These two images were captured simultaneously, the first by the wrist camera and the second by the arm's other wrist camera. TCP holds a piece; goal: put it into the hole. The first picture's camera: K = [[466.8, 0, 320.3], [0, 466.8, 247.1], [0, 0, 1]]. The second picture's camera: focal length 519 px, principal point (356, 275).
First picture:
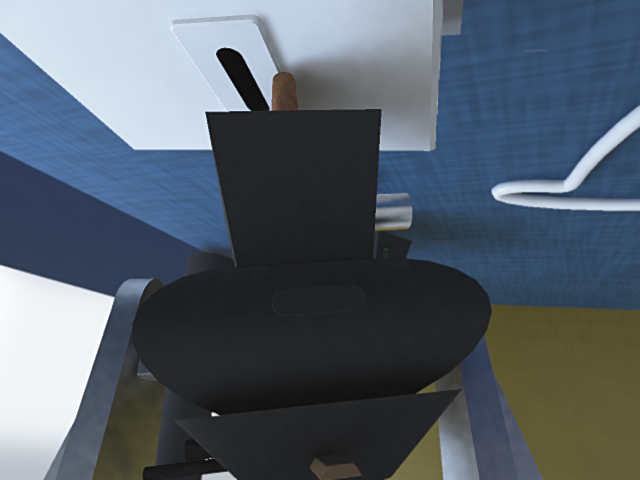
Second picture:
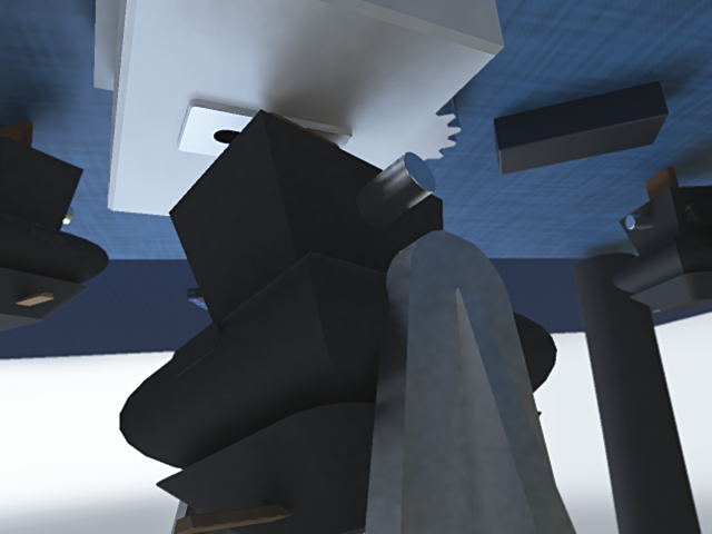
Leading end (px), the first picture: (281, 103)
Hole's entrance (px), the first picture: (245, 84)
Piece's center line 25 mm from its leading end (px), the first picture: (291, 208)
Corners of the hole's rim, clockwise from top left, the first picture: (211, 48), (238, 47), (272, 113), (250, 113)
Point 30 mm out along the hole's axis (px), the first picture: (218, 216)
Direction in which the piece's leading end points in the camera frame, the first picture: [-0.10, -0.94, 0.32]
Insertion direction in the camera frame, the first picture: [0.12, -0.95, 0.29]
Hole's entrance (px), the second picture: (265, 143)
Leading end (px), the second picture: (301, 136)
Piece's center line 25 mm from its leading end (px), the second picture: (321, 237)
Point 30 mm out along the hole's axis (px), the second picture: (271, 279)
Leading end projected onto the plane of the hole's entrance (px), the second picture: (301, 131)
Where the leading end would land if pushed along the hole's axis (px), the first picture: (282, 99)

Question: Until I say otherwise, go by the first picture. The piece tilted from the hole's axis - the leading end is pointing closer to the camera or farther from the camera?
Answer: Farther

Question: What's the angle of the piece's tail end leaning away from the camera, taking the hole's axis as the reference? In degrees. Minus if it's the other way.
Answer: -5

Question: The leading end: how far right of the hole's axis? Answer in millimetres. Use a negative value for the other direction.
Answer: 8.3

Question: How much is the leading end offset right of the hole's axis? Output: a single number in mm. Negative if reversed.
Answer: 8.3

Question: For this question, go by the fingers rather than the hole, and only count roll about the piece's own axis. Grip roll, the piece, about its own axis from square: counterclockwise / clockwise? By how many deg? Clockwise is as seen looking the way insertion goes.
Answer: 9° clockwise

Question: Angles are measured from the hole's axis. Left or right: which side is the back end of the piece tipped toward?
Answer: Right

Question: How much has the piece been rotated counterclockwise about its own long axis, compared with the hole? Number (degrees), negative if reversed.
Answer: -19

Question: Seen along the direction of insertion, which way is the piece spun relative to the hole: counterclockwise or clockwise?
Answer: It's spun clockwise.

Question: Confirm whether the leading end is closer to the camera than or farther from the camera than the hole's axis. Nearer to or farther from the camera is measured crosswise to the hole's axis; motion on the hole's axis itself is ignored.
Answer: Farther

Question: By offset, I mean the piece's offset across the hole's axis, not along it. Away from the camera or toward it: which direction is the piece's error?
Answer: Away from the camera.

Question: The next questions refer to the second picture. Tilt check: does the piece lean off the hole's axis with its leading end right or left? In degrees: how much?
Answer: 5° left
